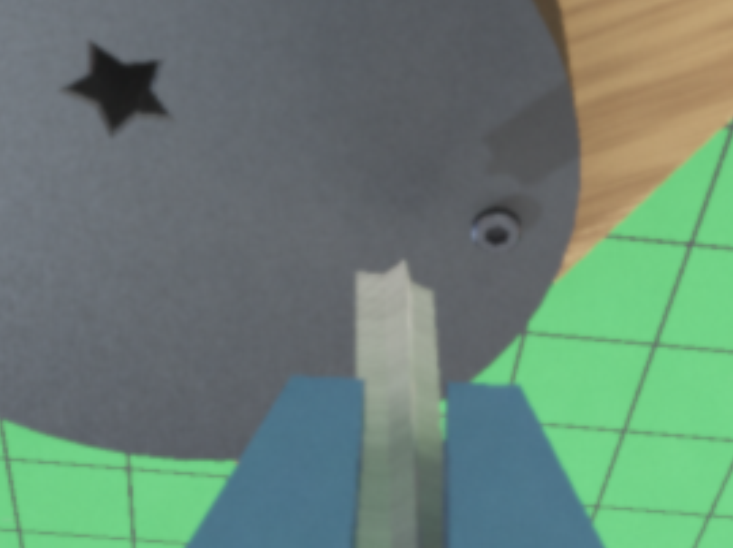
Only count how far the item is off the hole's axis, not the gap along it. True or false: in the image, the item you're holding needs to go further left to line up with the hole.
True
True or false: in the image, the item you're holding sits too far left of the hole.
False
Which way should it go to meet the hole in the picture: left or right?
Left
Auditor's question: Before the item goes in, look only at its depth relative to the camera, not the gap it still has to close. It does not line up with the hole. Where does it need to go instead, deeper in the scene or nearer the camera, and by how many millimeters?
Nearer the camera, 11.8 mm
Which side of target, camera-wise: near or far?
Far.
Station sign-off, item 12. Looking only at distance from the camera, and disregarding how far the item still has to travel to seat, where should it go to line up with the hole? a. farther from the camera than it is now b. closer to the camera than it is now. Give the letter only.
b
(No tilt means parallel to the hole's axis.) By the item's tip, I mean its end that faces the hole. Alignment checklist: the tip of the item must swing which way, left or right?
right
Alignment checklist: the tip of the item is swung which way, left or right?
left
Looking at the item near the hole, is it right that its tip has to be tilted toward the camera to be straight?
Yes
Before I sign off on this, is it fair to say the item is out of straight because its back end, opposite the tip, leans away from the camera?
No
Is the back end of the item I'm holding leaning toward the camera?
Yes.
